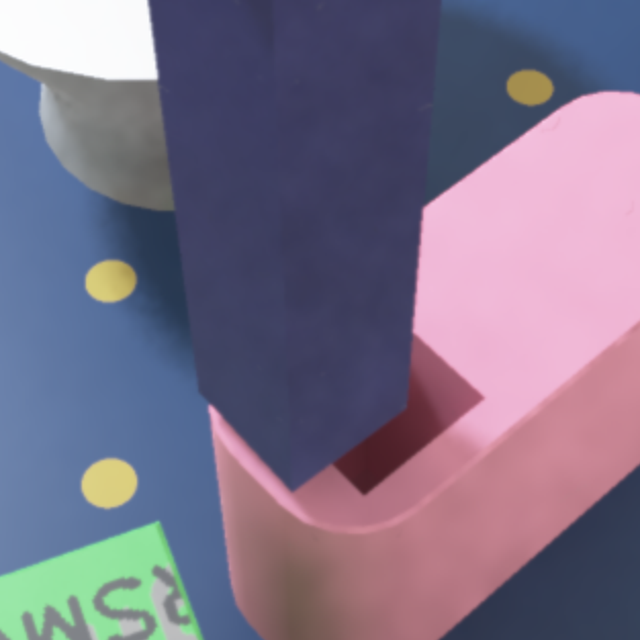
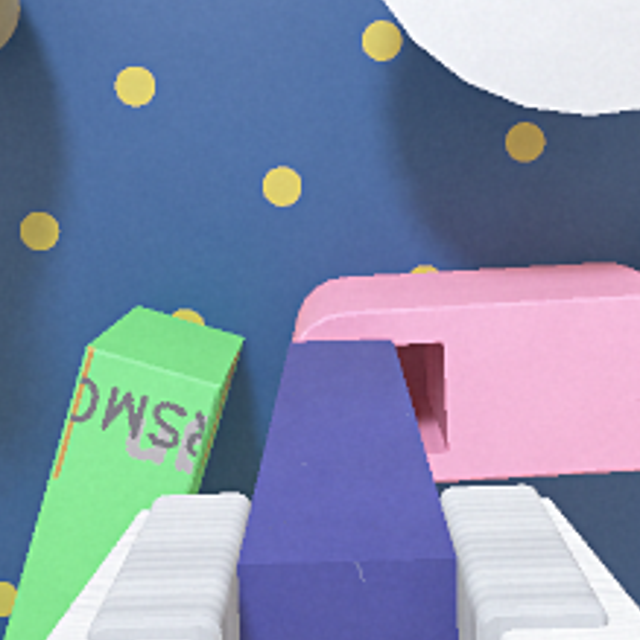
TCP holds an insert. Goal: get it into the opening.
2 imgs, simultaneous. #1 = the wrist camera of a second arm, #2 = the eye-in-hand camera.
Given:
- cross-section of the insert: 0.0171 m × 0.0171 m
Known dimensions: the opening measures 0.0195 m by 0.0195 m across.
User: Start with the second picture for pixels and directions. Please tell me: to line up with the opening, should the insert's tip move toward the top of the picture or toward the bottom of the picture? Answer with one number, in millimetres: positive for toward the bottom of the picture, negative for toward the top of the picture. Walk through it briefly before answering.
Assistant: Leading end at [342, 390], opening at [389, 400]
Gap along the axis ≈ 3.1 mm
Pushed straight in, it lands at [342, 386]
Its miss has a component of 15.0 px toward the top of the picture
Scale that way ≈ 5.69 px/mm
Offset = 15.0 / 5.69 = 2.6 mm
=> 2.6

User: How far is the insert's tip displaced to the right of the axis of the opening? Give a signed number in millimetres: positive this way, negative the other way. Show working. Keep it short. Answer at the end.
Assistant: Leading end at [342, 390], opening at [389, 400]
Gap along the axis ≈ 3.1 mm
Pushed straight in, it lands at [342, 386]
Its miss has a component of 46.5 px to the left
Scale that way ≈ 5.83 px/mm
Offset = 46.5 / 5.83 = 8.0 mm
=> -8.0

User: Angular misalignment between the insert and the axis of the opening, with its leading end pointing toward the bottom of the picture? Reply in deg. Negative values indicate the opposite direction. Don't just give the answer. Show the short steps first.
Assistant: Leading end at [342, 390]
50 mm back along its center line: [345, 476]
If it were straight, that would be at [345, 476]
The difference has a component of 0.0 px toward the top of the picture
At about 7.79 px/mm, that's 0.0 / 7.79 = 0.0 mm
Its rear end leans asin(0.0 / 50) = 0° that way
=> 0
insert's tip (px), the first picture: [302, 399]
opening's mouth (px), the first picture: [369, 392]
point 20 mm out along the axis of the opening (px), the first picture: [373, 297]
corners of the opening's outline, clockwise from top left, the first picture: [253, 386], [374, 296], [485, 398], [364, 496]
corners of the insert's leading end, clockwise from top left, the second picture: [290, 341], [392, 338], [394, 437], [293, 440]
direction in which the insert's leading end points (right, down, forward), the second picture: [-0.02, -0.13, 0.99]
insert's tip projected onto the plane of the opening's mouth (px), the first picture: [302, 413]
